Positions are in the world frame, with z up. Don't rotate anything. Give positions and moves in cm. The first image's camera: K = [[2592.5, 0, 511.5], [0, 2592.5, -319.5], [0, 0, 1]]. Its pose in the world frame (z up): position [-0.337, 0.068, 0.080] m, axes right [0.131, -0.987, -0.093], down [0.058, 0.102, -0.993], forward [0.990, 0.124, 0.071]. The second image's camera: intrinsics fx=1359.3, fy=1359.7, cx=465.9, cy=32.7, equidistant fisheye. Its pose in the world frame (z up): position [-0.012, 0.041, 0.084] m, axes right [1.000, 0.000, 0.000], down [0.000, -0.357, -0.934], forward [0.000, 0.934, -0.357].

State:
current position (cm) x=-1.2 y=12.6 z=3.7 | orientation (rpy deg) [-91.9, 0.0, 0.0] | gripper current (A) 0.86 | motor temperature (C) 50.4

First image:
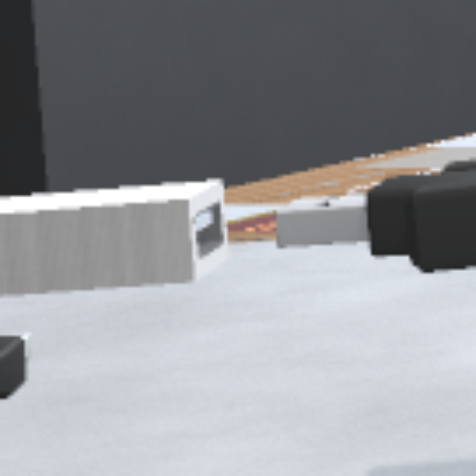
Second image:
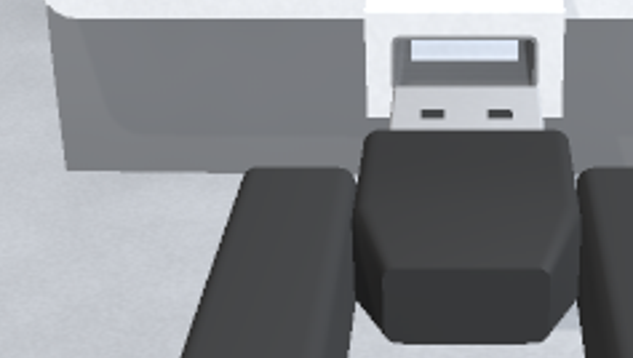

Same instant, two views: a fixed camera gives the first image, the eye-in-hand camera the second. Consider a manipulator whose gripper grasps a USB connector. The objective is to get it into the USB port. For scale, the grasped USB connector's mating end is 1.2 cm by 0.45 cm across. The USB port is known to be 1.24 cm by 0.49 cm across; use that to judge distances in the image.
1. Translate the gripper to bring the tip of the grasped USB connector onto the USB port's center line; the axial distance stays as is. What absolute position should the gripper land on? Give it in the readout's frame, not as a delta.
x=-1.2 y=12.6 z=3.7
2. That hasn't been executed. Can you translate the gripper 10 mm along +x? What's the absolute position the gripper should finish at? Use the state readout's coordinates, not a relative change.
x=-0.2 y=12.6 z=3.7
